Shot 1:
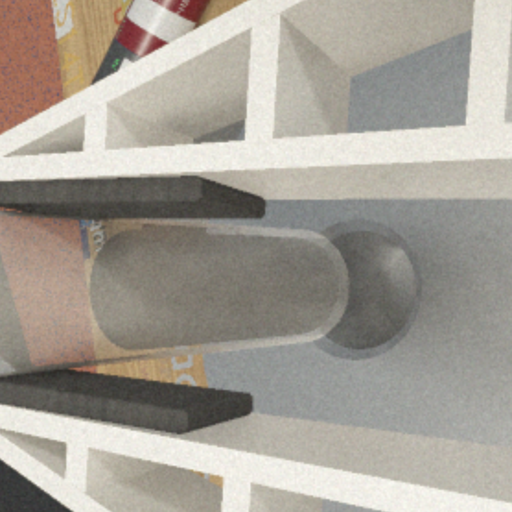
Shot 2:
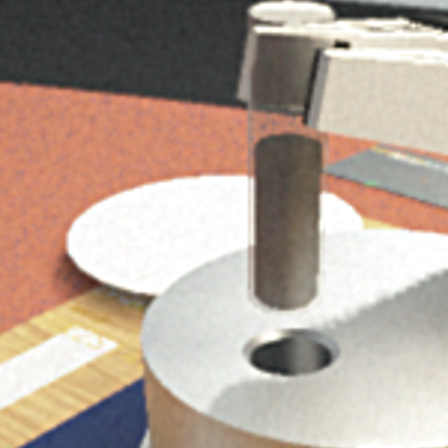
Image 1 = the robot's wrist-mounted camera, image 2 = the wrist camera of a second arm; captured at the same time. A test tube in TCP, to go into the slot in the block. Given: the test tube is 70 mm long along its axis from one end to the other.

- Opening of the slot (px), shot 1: (352, 289)
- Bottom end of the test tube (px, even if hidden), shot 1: (300, 286)
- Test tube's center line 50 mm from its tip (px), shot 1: (68, 291)
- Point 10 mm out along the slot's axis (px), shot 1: (321, 287)
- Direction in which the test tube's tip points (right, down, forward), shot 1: [0.73, -0.03, 0.68]
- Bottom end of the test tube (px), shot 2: (286, 299)
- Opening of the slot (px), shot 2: (290, 350)
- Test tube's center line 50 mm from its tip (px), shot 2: (289, 100)
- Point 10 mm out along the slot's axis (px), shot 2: (290, 314)
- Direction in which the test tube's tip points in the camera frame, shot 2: [-0.04, 0.88, 0.47]
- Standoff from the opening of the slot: 15 mm
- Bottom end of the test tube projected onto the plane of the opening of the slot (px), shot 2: (287, 352)
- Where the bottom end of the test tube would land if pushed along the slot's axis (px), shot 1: (346, 289)

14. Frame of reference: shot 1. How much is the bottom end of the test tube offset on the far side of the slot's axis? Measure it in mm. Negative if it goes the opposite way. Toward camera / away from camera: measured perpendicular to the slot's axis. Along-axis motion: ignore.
1

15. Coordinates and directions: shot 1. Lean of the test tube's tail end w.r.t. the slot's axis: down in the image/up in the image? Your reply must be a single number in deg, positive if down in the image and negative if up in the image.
3

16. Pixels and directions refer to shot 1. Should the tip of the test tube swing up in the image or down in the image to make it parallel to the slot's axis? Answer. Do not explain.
Down
